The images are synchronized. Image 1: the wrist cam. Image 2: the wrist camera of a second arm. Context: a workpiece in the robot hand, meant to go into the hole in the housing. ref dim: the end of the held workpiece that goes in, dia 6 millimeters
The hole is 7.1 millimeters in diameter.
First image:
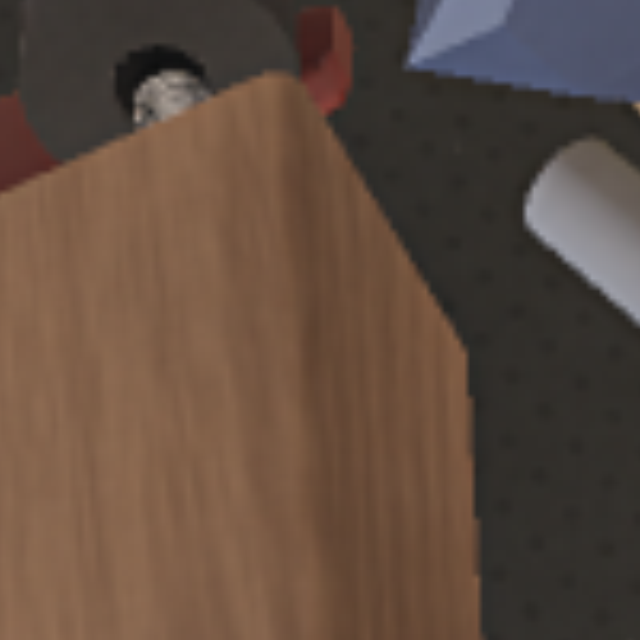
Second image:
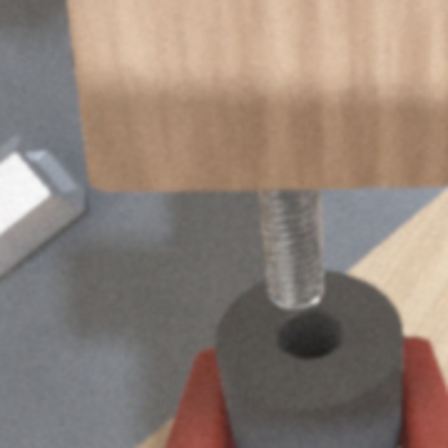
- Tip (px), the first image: [174, 105]
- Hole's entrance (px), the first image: [161, 89]
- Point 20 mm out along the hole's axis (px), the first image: [160, 264]
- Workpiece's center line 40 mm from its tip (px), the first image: [212, 513]
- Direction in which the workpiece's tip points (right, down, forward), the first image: [-0.17, -0.73, 0.66]
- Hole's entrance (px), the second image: [310, 333]
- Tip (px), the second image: [296, 291]
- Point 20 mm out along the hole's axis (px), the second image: [298, 186]
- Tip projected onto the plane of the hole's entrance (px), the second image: [299, 321]
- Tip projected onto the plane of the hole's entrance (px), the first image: [174, 67]
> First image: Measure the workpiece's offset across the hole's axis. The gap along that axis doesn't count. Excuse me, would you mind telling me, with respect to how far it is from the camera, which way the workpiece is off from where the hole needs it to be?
Too near the camera
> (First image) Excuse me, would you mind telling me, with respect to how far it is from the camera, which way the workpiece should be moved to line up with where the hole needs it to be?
Farther from the camera
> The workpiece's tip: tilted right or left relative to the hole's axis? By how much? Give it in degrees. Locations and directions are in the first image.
Left, 3 degrees
